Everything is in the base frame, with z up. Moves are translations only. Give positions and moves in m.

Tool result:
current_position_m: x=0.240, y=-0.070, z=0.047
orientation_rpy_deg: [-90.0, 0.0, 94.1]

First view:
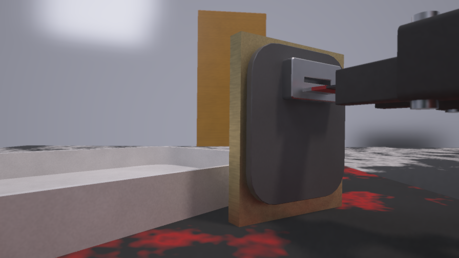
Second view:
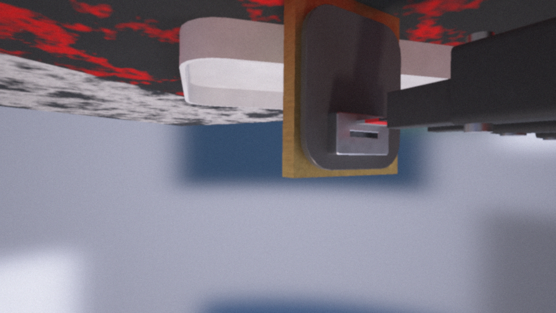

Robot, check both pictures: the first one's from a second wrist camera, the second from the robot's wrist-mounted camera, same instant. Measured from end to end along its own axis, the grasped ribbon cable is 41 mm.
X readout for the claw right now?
0.240 m
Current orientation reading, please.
[-90.0, 0.0, 94.1]
